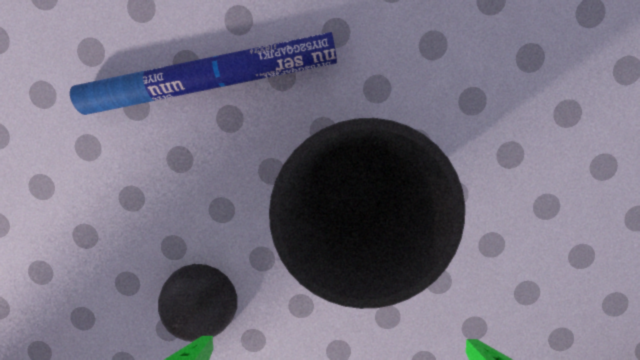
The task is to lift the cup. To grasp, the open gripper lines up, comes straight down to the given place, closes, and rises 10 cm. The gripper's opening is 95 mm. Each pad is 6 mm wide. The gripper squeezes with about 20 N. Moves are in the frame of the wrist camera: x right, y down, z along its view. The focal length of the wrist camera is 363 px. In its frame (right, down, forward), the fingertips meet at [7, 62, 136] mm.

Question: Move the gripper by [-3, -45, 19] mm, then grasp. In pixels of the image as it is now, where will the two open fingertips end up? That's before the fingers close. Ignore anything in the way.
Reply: [218, 218] and [439, 220]

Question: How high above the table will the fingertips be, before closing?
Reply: 56 mm

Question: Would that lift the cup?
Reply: Yes.

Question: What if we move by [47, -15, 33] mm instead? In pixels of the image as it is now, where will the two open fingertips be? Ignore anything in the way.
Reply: [334, 279] and [539, 280]
